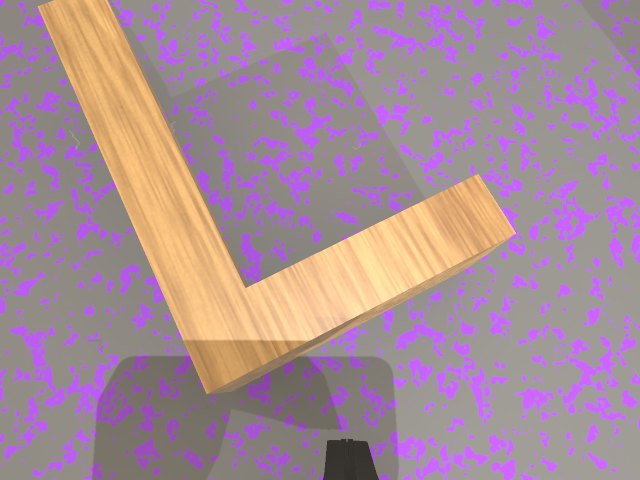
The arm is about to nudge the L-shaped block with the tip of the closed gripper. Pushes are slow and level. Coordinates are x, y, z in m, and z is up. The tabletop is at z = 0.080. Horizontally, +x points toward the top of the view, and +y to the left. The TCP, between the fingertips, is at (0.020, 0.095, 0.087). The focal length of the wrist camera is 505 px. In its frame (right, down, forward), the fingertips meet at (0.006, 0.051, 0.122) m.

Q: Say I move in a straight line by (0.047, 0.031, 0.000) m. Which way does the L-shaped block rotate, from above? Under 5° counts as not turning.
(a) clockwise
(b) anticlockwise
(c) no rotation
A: a

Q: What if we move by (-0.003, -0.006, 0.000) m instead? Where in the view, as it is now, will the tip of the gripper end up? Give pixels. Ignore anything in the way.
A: (373, 464)

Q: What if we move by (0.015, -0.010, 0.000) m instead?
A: (384, 383)
